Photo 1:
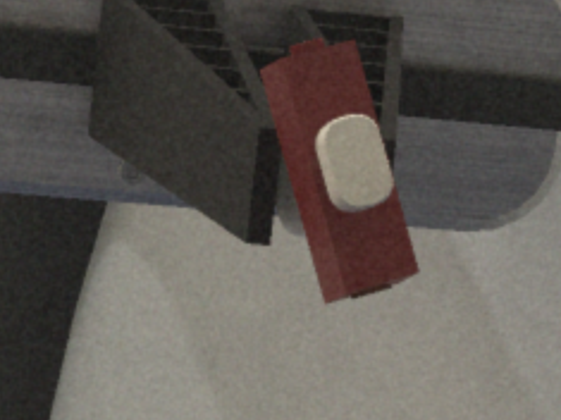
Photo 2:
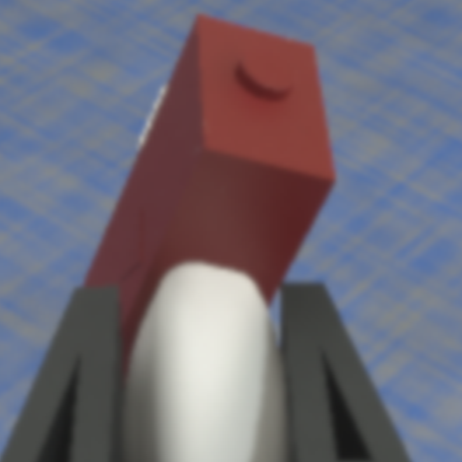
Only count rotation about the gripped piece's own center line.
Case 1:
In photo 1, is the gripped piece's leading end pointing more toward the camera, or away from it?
Toward
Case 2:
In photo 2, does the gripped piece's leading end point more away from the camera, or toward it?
Away
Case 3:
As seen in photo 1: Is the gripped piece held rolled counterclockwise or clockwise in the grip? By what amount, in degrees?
Counterclockwise, 20°
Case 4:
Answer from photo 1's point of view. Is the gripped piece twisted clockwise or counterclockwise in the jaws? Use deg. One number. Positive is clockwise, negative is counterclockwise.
-20
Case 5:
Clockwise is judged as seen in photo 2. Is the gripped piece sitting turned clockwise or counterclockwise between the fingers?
Clockwise
